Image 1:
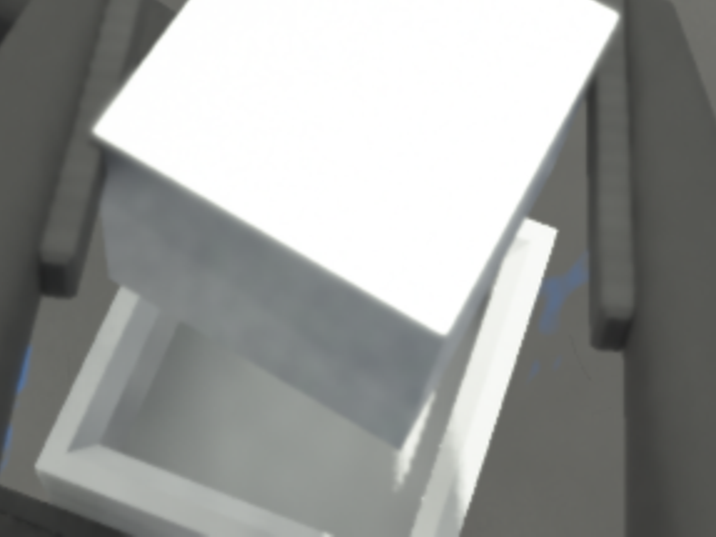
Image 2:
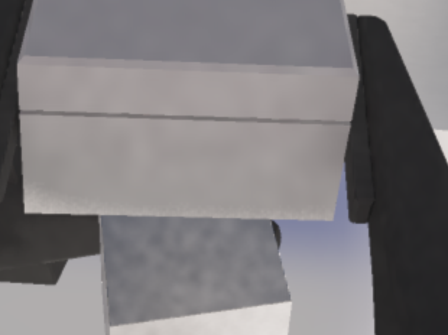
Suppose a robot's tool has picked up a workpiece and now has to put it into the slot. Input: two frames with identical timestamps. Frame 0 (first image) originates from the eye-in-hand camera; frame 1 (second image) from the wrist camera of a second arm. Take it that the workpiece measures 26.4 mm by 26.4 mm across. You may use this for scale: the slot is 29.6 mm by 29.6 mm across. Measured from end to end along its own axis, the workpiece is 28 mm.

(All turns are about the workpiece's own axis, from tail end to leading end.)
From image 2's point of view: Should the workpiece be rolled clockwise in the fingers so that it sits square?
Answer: yes
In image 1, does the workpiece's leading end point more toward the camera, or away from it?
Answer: away
